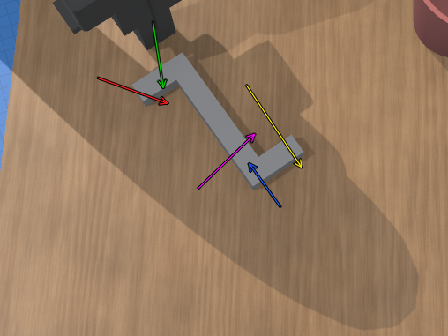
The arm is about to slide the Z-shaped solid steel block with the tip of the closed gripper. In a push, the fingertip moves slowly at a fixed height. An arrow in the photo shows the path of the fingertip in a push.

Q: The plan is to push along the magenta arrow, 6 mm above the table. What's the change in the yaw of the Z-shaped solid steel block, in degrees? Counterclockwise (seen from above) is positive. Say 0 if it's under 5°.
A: 31
